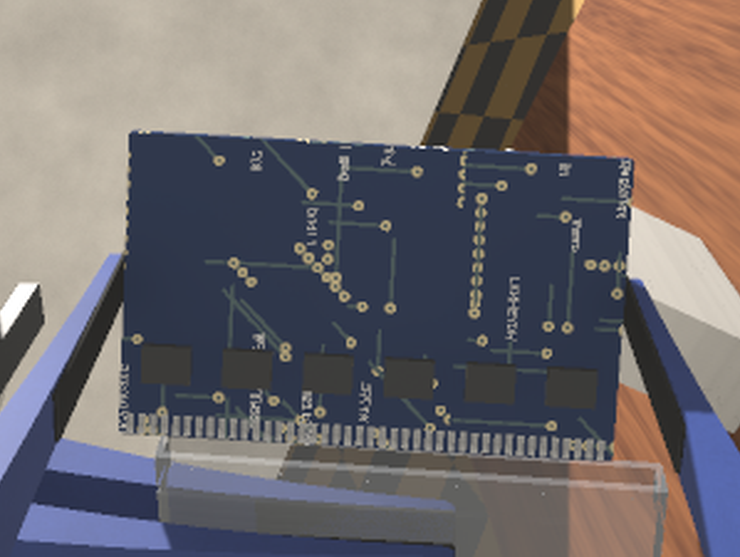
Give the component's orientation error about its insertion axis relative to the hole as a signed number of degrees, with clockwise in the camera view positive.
-4°

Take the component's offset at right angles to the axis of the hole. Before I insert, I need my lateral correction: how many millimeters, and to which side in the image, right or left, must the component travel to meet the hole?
7 mm, right

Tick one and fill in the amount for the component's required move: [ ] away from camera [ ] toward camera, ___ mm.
Away from camera, 3 mm

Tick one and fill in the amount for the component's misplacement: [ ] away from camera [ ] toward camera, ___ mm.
Toward camera, 3 mm

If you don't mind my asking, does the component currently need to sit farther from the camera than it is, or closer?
farther

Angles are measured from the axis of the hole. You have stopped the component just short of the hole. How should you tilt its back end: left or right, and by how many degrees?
Left, 3°

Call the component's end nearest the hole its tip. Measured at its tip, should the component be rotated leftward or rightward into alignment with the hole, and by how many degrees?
Rightward, 3°

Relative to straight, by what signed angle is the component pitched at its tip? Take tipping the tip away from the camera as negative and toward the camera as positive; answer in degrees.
+13°

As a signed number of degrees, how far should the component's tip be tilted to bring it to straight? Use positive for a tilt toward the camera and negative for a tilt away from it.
-13°

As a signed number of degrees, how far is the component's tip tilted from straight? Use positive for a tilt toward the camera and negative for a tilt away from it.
+13°
